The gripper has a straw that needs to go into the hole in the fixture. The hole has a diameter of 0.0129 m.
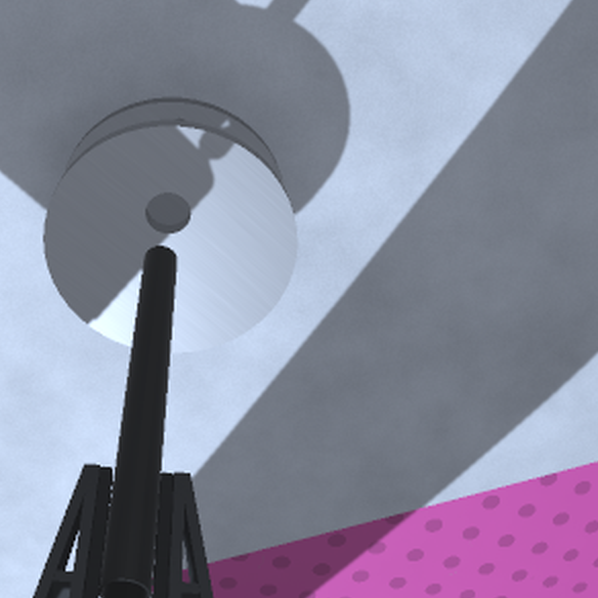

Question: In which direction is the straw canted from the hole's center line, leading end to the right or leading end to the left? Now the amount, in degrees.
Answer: 1° right
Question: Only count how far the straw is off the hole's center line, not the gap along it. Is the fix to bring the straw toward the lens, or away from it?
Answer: Toward the lens, 2.3 mm.
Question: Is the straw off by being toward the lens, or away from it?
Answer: Away from the lens, 2.3 mm.
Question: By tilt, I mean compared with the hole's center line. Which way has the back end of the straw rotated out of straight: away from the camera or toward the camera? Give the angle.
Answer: Away from the camera, 6°
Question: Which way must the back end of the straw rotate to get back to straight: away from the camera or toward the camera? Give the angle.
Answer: Toward the camera, 6°
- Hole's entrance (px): (168, 213)
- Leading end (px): (160, 259)
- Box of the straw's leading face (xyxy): [144, 245, 177, 273]
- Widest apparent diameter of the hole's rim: 45 px
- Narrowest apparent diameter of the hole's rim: 41 px
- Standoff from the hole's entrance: 27.7 mm
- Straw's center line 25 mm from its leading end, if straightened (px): (156, 305)
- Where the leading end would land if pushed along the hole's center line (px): (164, 220)
